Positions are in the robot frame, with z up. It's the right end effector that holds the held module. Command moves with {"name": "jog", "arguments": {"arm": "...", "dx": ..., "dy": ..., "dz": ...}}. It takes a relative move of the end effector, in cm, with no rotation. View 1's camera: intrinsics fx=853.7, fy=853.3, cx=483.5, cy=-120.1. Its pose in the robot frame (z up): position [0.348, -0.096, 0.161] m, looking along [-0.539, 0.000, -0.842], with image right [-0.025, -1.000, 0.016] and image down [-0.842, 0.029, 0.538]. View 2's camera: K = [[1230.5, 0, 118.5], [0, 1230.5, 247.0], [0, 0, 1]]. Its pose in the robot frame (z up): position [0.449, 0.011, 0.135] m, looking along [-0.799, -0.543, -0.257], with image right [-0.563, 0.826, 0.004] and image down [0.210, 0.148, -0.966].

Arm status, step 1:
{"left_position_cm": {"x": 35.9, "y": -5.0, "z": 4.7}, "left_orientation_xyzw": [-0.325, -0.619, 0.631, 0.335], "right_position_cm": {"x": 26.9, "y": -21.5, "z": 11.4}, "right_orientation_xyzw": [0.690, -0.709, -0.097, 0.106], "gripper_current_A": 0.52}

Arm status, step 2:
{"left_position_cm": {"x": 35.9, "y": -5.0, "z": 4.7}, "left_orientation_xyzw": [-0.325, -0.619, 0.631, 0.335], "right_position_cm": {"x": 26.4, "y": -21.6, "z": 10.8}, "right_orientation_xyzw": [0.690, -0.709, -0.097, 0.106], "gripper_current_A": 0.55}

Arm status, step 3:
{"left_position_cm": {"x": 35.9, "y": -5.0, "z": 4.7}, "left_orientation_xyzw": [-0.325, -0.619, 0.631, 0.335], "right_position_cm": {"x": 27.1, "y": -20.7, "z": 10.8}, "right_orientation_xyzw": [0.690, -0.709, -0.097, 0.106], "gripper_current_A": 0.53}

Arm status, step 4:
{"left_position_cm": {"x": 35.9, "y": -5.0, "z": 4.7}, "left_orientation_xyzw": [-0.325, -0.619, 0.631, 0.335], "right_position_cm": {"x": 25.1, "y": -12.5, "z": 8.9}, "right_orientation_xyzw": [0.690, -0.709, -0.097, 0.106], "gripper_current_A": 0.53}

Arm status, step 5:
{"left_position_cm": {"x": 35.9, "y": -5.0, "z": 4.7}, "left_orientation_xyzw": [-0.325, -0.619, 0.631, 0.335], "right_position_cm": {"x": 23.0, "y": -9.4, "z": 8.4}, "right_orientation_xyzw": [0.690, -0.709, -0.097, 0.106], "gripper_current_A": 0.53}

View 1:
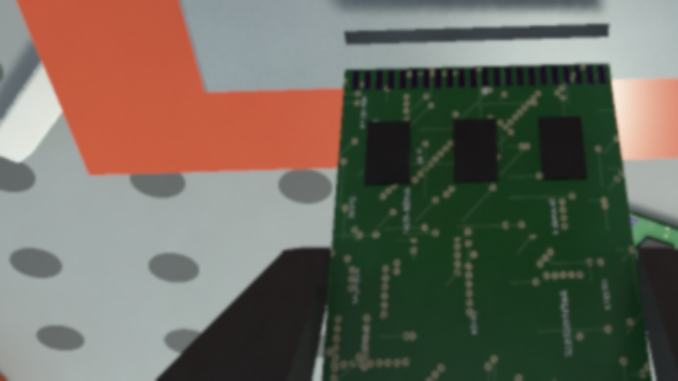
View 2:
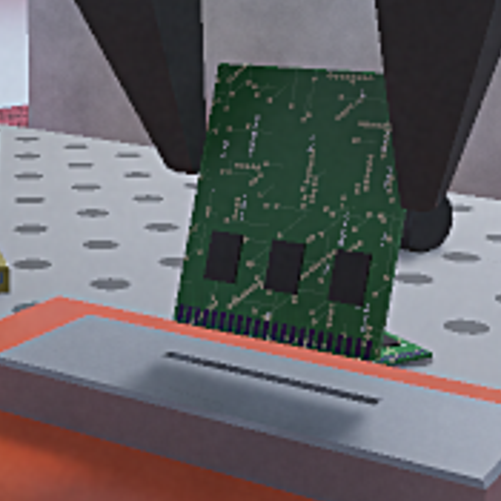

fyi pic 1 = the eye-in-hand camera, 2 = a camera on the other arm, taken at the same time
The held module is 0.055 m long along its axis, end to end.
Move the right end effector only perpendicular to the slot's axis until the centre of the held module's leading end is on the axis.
{"name": "jog", "arguments": {"arm": "right", "dx": 0.1, "dy": 0.0, "dz": 0.0}}

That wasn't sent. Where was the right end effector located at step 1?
{"x": 26.9, "y": -21.5, "z": 11.4}

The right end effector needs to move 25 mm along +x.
{"name": "jog", "arguments": {"arm": "right", "dx": 2.5, "dy": 0.0, "dz": 0.0}}

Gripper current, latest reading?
0.53 A
